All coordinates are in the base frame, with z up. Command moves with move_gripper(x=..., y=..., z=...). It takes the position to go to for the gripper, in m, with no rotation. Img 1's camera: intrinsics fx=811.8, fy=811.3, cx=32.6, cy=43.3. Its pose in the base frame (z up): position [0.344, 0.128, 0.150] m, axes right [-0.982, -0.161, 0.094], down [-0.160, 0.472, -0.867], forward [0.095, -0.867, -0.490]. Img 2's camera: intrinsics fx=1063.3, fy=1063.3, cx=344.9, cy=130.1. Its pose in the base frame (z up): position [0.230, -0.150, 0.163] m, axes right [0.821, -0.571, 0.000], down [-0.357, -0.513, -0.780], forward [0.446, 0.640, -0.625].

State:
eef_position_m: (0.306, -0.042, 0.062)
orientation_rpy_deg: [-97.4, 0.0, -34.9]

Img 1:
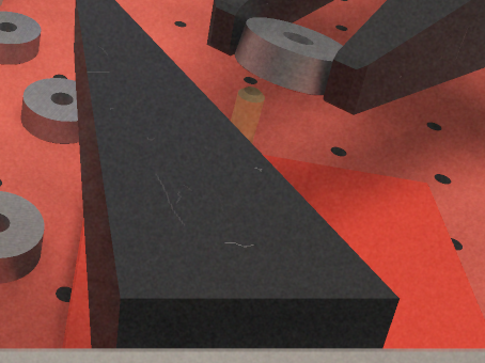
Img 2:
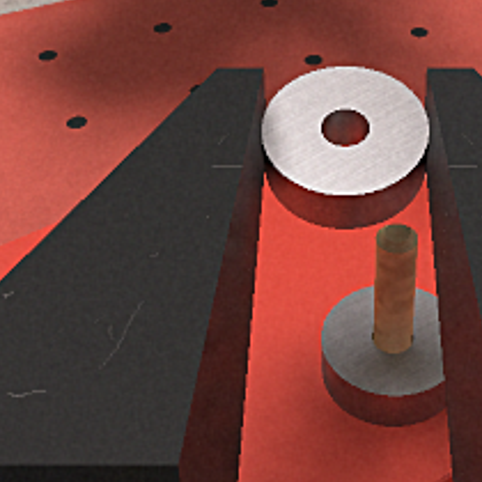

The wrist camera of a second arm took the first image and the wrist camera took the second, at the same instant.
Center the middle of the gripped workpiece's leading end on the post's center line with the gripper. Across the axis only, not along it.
move_gripper(x=0.311, y=-0.050, z=0.062)

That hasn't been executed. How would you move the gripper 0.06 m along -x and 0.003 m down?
move_gripper(x=0.246, y=-0.042, z=0.059)
